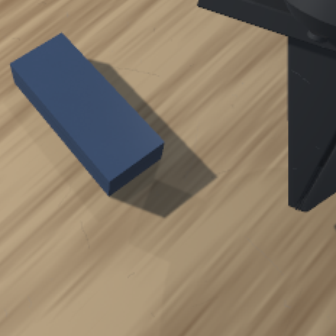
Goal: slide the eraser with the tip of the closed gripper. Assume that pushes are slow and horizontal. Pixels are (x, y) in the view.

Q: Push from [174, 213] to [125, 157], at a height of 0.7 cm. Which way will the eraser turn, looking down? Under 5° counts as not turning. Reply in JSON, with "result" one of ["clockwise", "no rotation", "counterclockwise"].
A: {"result": "no rotation"}
